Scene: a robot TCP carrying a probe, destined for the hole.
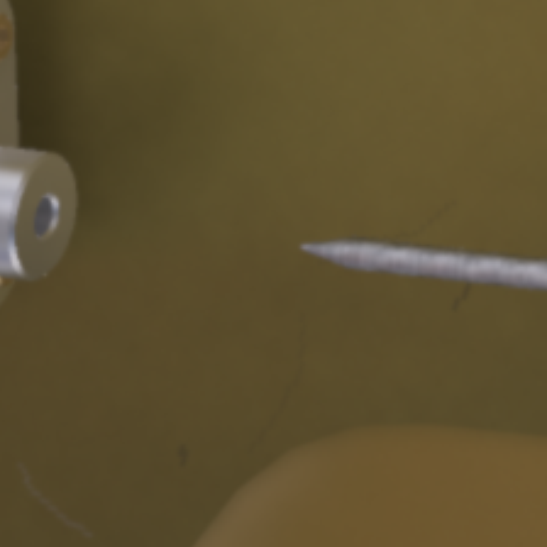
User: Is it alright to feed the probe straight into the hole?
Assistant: Yes. It's lined up and straight, so push it straight in.
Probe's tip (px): [302, 246]
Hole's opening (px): [46, 216]
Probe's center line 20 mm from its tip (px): [504, 269]
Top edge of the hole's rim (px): [50, 197]
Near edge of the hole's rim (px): [36, 215]
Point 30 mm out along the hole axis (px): [352, 250]
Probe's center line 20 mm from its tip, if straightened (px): [504, 268]
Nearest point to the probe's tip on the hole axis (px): [303, 245]
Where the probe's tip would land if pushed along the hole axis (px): [45, 218]
